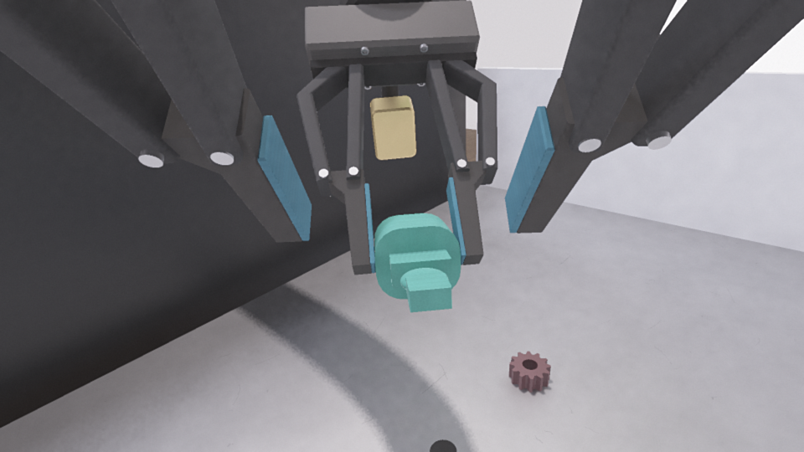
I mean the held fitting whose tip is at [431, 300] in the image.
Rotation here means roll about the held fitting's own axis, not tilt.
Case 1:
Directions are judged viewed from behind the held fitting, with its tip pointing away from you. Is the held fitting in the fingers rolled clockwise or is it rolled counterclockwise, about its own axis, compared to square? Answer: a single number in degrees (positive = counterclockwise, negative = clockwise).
0
